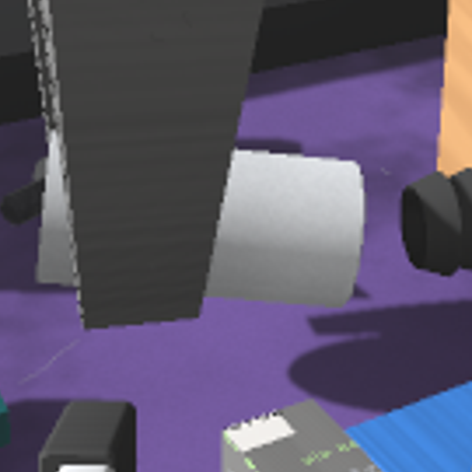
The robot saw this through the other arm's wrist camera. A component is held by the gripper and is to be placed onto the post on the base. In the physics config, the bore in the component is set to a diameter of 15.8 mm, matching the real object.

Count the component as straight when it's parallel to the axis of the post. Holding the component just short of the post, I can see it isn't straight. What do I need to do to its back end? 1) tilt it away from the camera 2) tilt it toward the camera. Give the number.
2

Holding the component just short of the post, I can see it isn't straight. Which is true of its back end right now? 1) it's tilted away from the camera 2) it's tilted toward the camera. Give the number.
1

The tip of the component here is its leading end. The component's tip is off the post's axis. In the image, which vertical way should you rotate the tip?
Up
